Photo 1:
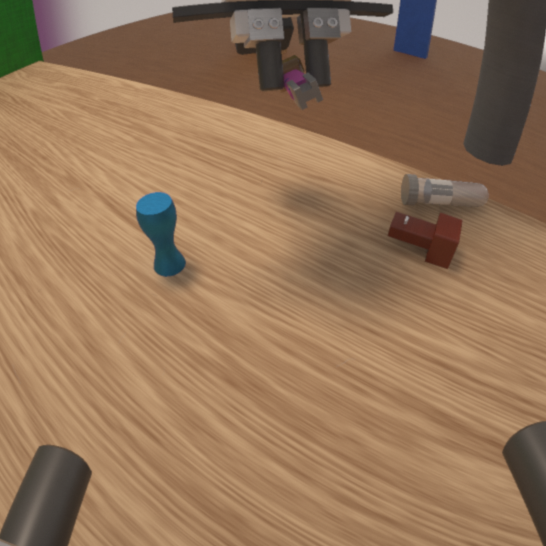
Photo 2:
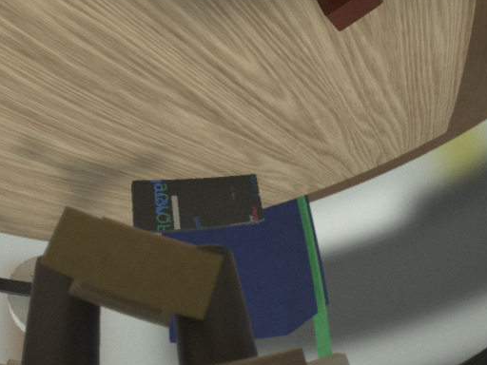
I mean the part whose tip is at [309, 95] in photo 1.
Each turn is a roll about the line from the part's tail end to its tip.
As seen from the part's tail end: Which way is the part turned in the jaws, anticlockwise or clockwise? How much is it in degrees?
clockwise, 23°
